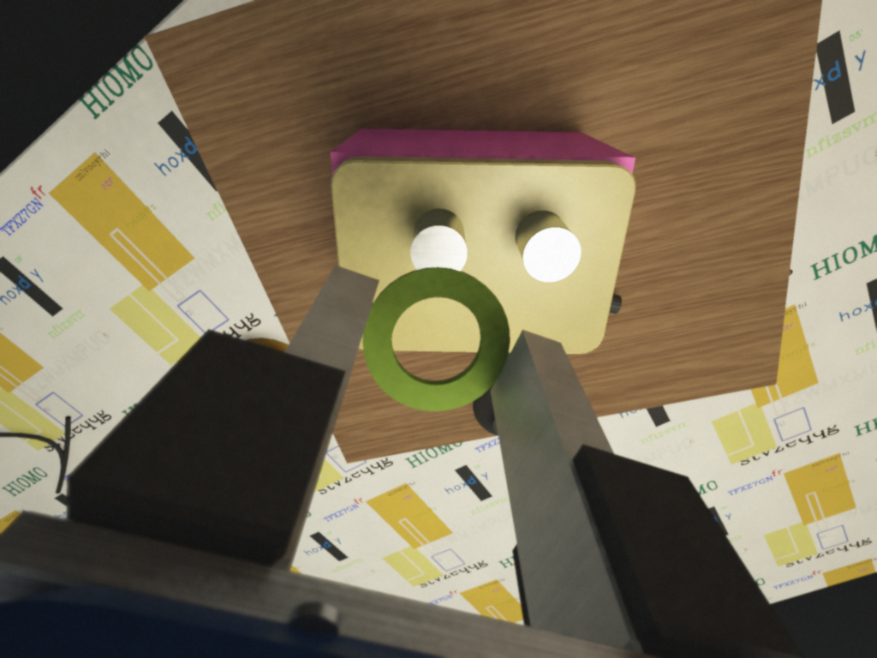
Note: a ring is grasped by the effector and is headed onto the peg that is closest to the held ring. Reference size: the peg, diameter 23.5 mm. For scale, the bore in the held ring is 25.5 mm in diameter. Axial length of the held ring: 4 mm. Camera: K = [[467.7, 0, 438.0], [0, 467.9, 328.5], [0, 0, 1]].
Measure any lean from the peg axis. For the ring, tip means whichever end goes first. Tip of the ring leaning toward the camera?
No
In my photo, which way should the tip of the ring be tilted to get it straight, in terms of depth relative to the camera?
Toward the camera
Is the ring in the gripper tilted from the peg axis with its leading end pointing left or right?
Left
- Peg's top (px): [438, 253]
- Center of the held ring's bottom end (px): [436, 338]
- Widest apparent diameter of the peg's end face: 56 px
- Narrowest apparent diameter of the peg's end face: 53 px
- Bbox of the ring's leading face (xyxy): [364, 267, 506, 405]
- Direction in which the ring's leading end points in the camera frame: [-0.08, -0.24, 0.97]
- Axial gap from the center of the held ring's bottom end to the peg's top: 69 mm
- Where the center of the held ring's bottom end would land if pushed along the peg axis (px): [438, 254]
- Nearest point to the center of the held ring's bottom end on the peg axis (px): [436, 337]
